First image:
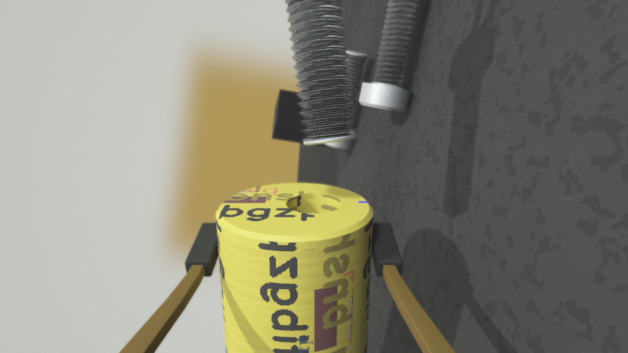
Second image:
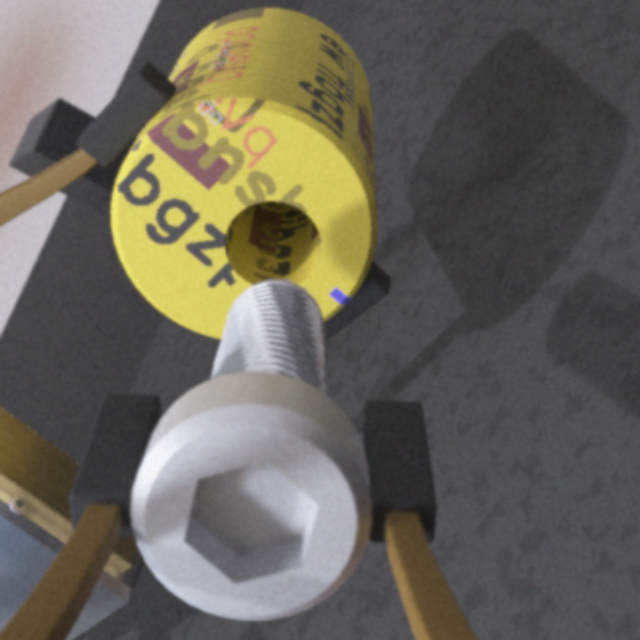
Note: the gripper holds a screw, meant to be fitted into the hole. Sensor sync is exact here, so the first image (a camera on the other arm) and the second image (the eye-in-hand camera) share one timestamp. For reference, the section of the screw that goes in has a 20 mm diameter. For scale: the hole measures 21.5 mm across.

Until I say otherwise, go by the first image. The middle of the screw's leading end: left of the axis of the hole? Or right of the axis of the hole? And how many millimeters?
right, 6 mm
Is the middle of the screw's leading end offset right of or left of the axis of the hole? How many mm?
right, 6 mm
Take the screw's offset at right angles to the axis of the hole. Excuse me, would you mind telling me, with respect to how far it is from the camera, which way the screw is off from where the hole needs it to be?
Too near the camera
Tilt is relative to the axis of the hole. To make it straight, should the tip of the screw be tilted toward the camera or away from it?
The tip should be tilted 10° away from the camera.
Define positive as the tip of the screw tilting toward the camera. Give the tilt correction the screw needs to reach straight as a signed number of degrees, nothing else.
-10
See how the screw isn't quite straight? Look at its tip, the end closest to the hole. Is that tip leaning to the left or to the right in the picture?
Right
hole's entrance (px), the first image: [314, 203]
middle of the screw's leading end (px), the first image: [330, 141]
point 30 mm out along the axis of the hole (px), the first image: [314, 124]
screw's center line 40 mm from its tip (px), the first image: [317, 26]
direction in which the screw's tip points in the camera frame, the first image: [0.12, 0.99, 0.11]
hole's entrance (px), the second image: [273, 246]
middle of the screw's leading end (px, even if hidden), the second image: [276, 325]
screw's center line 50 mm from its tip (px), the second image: [263, 422]
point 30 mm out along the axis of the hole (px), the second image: [262, 312]
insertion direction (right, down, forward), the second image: [0.03, -0.49, 0.87]
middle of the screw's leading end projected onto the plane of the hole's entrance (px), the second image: [283, 271]
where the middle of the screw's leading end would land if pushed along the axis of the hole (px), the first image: [329, 205]
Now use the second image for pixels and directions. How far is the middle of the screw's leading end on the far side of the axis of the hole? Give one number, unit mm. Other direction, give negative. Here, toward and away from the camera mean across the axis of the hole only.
6
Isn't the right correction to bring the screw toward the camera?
Yes
